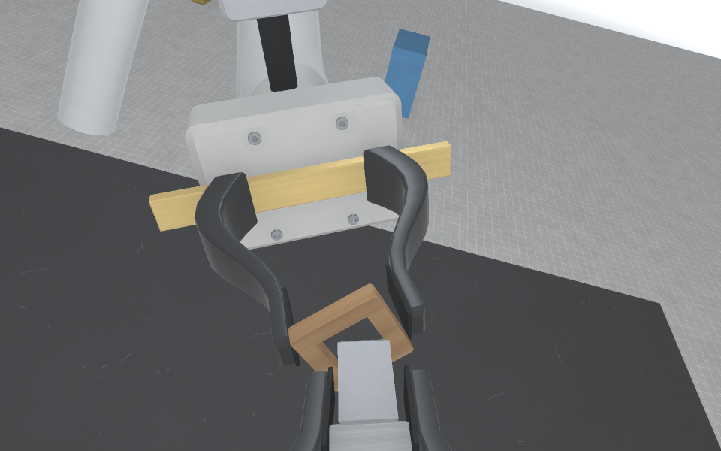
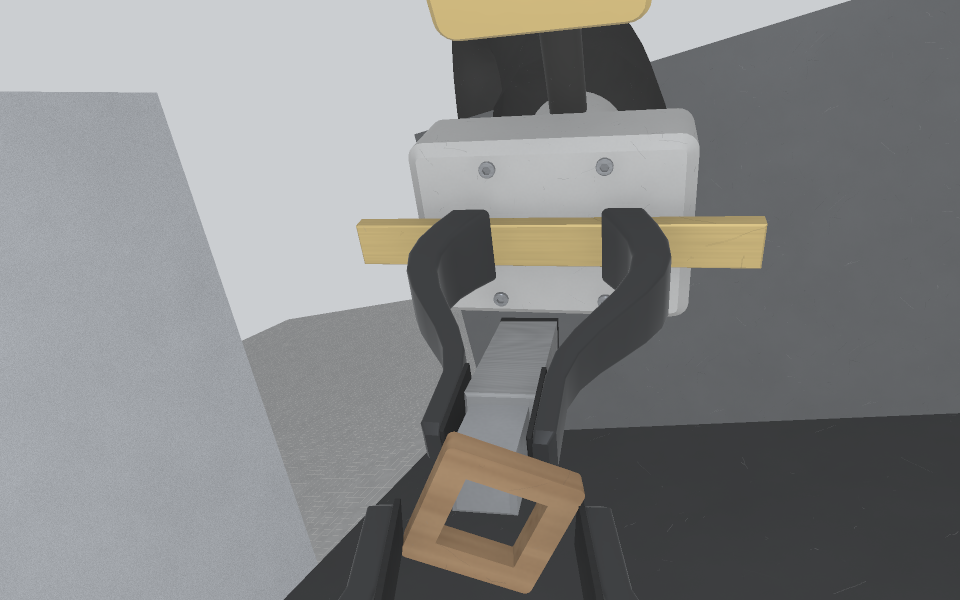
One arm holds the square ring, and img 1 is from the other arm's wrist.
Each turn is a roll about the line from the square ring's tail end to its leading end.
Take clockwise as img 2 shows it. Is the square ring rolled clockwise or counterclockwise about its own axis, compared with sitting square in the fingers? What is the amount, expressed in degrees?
21.8° clockwise
